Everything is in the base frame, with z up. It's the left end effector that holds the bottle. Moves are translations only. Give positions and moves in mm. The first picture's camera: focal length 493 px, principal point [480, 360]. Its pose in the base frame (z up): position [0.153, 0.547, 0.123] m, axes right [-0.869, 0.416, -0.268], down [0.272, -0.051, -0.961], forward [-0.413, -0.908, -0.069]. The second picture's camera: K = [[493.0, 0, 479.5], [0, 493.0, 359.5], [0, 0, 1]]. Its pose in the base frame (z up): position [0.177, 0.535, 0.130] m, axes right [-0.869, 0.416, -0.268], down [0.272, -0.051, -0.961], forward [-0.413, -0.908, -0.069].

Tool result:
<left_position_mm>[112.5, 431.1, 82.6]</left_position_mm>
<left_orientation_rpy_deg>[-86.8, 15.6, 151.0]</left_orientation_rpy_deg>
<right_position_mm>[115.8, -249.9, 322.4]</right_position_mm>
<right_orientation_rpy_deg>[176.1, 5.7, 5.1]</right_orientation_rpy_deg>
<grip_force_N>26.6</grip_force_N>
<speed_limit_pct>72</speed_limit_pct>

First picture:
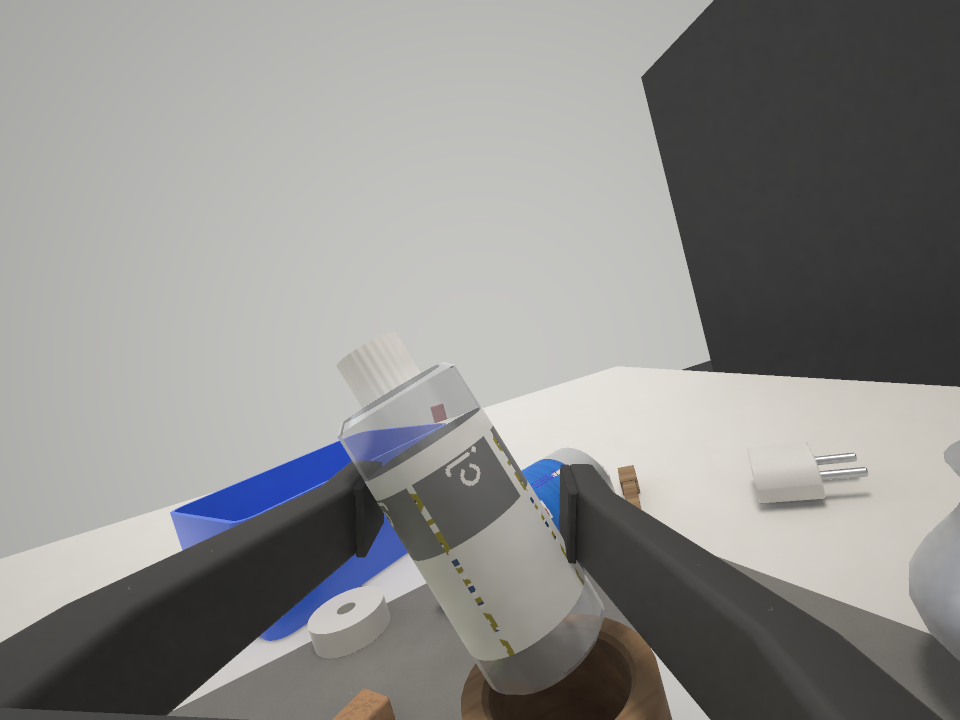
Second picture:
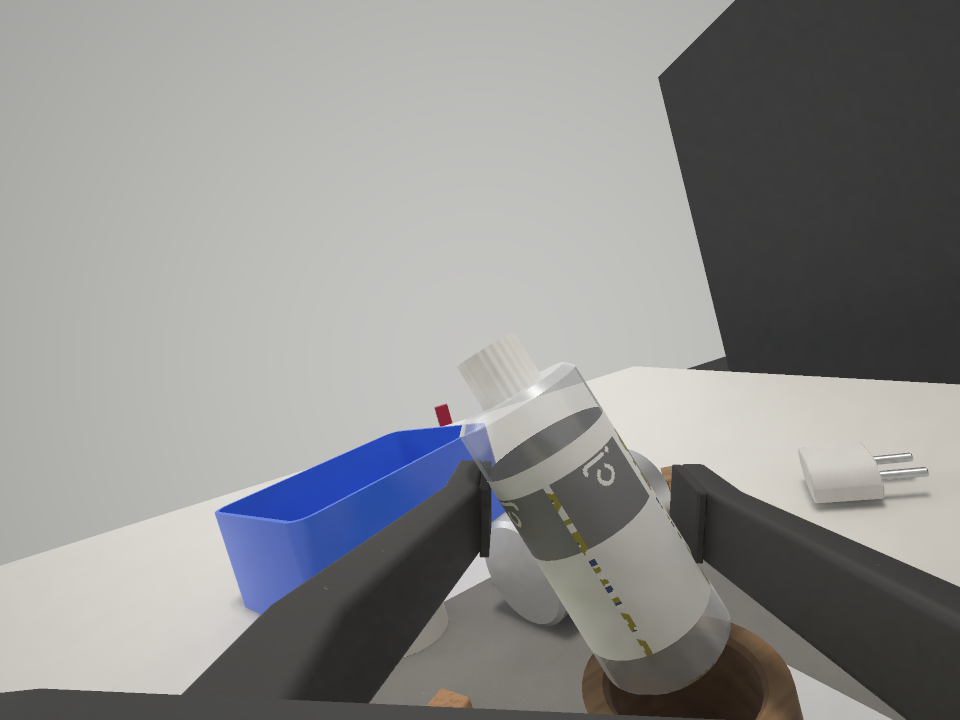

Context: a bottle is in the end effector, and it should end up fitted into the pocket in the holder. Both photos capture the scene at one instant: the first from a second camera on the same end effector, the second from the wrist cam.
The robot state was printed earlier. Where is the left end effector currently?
[112.5, 431.1, 82.6]
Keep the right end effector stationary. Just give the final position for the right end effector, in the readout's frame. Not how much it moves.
[115.8, -249.9, 322.4]
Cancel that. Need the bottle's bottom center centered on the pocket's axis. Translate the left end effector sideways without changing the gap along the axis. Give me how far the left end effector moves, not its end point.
[1.8, 3.5, 0.0]
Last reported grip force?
26.6 N
